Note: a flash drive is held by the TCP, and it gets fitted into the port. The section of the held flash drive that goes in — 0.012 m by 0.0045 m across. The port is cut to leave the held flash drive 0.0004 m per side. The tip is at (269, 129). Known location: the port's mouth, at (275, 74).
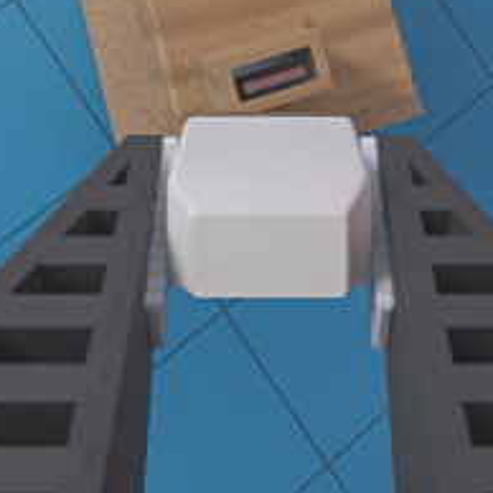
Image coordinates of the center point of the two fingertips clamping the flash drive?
(269, 156)
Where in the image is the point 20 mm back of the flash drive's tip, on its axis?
(269, 185)
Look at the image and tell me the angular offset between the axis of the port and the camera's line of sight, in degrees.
16°
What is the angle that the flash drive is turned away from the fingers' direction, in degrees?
33°
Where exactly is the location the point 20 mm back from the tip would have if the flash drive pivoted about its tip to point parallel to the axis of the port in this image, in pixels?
(319, 152)
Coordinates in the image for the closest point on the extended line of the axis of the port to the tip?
(328, 86)
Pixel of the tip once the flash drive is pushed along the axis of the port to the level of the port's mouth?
(225, 110)
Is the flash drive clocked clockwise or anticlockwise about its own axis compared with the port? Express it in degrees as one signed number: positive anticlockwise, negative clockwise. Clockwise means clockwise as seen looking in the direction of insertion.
-14
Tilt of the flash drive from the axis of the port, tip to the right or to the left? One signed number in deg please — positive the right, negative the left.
+15
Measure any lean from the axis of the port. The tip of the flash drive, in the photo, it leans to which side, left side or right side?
right
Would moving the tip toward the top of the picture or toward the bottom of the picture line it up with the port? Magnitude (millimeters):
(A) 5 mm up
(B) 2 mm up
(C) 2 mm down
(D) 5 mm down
A
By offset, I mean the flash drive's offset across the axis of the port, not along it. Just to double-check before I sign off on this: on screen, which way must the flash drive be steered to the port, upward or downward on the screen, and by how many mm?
Upward, 5 mm
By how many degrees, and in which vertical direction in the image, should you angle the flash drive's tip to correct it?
9° down
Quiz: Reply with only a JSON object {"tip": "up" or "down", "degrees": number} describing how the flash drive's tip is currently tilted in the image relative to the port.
{"tip": "up", "degrees": 9}
